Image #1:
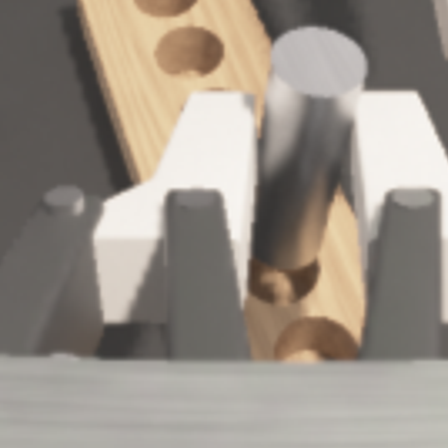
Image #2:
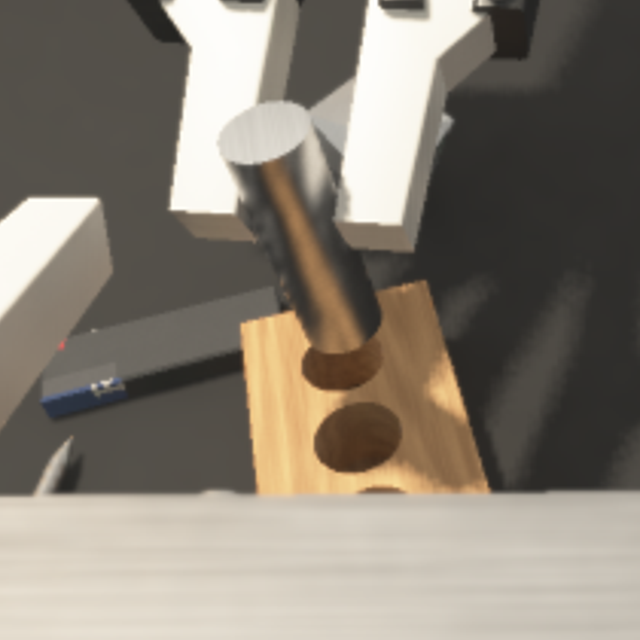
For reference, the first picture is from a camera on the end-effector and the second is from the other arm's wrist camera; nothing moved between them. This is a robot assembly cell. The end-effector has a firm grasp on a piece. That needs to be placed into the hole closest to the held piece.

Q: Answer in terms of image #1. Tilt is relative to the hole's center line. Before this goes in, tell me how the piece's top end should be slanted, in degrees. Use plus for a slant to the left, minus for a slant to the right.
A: +4°
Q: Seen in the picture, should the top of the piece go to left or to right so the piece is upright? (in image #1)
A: left
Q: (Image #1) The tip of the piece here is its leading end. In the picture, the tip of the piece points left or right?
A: left
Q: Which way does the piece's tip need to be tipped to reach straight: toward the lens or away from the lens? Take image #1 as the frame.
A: Away from the lens, by 5°.
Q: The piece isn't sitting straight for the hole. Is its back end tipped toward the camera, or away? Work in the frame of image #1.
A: Away
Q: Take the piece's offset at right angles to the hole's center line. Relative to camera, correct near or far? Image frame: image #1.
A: Far
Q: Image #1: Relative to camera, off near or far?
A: Near
